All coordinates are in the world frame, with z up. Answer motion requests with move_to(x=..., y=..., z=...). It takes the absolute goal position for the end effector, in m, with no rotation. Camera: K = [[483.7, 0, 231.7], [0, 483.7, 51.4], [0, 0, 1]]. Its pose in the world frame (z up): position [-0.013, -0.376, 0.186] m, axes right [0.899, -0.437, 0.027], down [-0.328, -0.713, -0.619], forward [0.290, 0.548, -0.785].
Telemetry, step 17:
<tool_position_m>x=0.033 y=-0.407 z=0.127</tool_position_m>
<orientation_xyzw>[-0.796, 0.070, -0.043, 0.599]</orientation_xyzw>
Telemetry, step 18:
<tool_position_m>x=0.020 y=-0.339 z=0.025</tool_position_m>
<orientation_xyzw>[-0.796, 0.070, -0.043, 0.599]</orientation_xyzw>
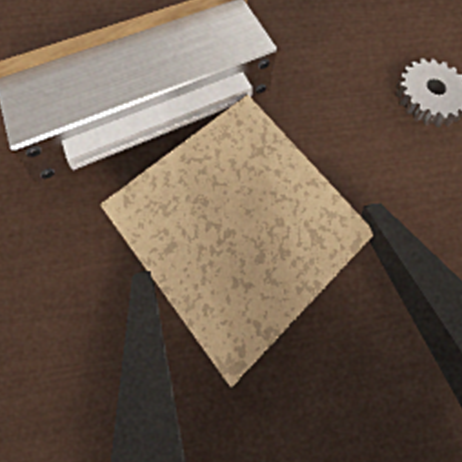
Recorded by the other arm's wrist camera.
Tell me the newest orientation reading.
[-0.796, 0.070, -0.043, 0.599]
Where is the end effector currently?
x=0.020 y=-0.339 z=0.025
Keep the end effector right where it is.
move_to(x=0.020, y=-0.339, z=0.025)
